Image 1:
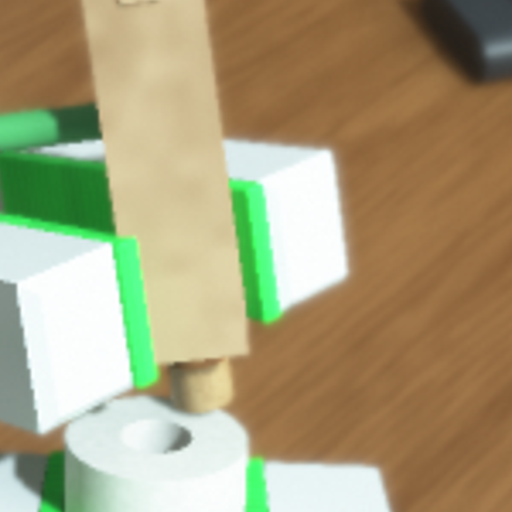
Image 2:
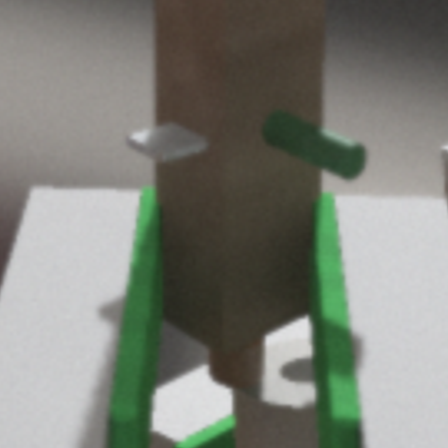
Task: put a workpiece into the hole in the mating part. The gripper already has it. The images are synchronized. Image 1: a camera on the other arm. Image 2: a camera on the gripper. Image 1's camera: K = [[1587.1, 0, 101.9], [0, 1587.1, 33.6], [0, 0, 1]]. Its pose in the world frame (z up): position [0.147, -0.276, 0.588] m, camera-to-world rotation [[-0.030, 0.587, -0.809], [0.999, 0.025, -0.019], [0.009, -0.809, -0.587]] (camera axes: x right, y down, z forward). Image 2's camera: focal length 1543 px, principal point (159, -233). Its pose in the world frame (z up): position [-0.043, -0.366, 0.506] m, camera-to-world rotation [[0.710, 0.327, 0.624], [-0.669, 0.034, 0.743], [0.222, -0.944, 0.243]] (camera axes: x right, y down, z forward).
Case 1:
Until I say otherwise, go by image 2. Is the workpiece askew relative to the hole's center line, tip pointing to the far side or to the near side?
Far side
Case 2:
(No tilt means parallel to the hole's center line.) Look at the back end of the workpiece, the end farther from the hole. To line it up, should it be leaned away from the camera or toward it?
Away
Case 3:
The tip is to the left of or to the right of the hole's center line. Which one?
Left
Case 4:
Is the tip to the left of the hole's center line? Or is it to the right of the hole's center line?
Left
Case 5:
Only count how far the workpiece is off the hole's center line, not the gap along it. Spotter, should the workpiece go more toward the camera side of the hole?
No
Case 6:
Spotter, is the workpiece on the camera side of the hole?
Yes
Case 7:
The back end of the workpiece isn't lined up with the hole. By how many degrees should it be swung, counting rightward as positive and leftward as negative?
-5°
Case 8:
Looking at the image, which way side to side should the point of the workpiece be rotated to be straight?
Right
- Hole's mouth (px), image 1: (156, 436)
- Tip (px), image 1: (202, 400)
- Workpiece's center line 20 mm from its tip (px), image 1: (168, 160)
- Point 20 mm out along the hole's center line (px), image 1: (163, 188)
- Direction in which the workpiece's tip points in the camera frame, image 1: [0.14, 0.97, 0.17]
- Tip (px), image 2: (236, 373)
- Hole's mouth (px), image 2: (310, 370)
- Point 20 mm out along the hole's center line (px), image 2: (293, 140)
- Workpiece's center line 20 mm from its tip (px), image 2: (238, 154)
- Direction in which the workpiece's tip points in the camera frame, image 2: [0.00, 0.98, 0.18]
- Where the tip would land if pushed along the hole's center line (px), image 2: (236, 379)
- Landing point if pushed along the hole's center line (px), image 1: (202, 406)
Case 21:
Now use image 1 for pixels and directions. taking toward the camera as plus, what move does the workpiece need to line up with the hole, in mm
+5 mm
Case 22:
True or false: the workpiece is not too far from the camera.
False
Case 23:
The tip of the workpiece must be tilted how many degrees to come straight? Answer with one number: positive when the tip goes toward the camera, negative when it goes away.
-2°
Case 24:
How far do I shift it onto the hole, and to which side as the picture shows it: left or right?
4 mm to the left
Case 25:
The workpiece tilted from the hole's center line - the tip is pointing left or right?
Right
